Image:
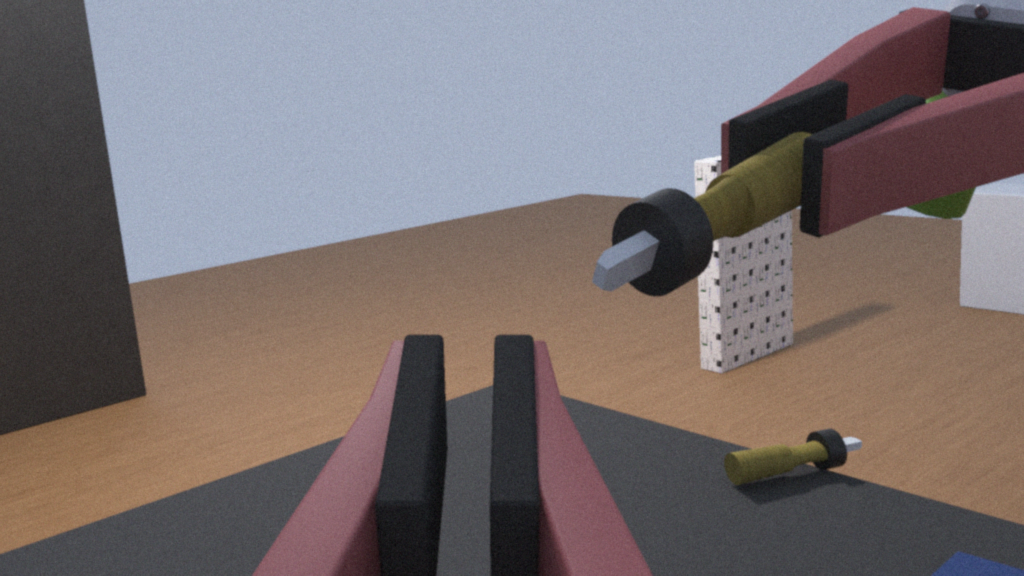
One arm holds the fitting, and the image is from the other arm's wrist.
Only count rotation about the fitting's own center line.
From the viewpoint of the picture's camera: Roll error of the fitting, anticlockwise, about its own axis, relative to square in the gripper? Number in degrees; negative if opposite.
-19

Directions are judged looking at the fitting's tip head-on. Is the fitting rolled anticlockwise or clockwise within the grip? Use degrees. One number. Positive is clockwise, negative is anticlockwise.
19

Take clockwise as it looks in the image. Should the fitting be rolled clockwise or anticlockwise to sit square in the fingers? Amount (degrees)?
anticlockwise, 19°
